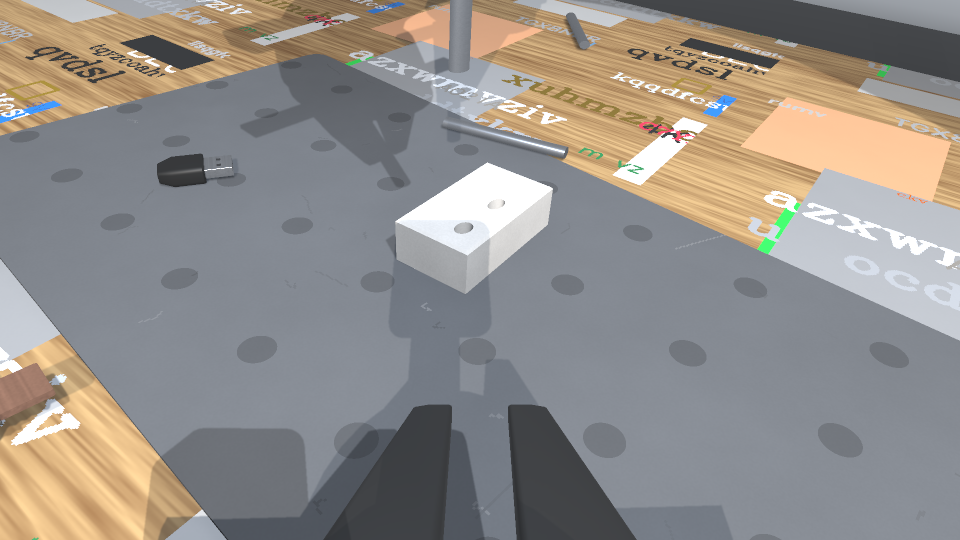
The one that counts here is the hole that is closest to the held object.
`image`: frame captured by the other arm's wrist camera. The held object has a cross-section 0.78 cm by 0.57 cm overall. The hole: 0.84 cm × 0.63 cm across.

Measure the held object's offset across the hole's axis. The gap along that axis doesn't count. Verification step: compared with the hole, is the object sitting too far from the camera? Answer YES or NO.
YES

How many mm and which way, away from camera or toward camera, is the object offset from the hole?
3.9 mm away from the camera.

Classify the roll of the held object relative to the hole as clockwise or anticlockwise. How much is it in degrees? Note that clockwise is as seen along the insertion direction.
Clockwise, 4 deg
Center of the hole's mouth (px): (463, 227)
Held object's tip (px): (459, 69)
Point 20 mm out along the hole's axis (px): (465, 180)
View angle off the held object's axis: 70 deg
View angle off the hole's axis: 56 deg
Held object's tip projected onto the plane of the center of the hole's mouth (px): (453, 221)
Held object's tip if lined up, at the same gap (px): (470, 74)
